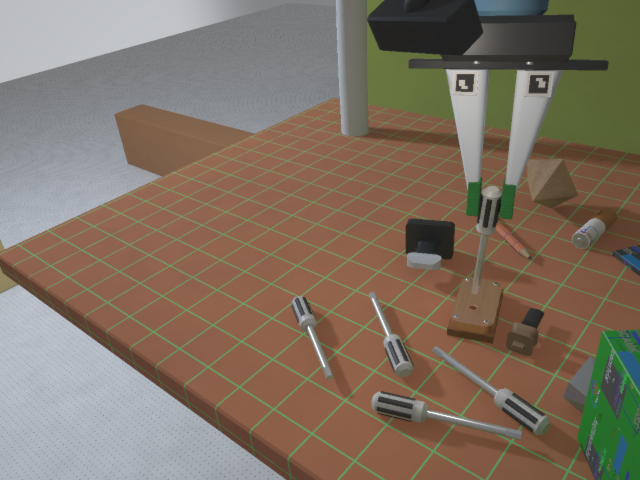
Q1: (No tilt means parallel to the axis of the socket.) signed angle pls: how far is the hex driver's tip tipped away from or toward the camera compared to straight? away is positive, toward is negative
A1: +4°
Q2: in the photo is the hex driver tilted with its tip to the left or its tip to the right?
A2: left
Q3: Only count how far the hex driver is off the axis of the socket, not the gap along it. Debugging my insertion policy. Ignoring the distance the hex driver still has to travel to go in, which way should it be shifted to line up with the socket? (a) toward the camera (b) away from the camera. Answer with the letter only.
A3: a
